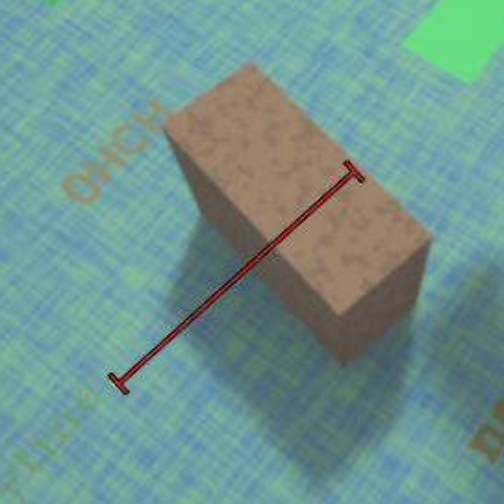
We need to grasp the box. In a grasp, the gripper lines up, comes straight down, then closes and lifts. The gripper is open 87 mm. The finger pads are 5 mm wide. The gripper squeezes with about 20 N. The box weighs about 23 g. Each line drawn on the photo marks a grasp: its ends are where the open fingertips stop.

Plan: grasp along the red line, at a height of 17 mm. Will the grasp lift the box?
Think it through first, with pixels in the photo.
Open fingertips: (118, 383) and (354, 171)
Way in: clear.
The fingers overlap it by 31 mm from their tips.
Width at the pads: 28 mm
Once gripped, the pads press on it head-on.
Weight: about 23 g
Center of mass: (299, 222), 3 mm horizontally from the middle of where it's gripped
The pads can hold that.
Answer: Yes.
